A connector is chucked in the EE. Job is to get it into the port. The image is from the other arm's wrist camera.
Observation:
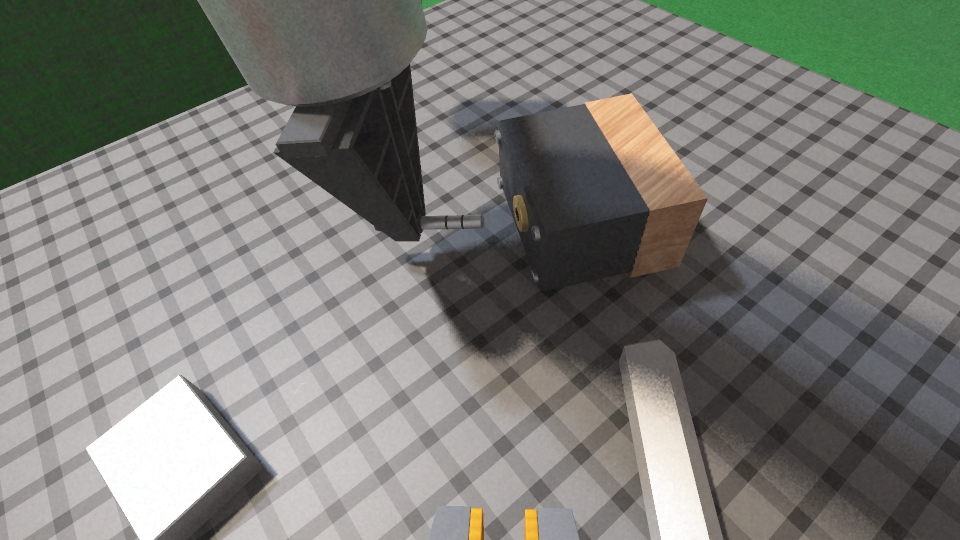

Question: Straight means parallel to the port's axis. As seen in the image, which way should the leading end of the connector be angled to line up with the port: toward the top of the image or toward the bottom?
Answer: top
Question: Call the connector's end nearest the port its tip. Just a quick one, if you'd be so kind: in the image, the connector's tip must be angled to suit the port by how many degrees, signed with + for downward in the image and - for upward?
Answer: -10°
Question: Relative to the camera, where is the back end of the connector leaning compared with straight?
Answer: Away from the camera
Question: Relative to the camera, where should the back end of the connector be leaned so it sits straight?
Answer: Toward the camera
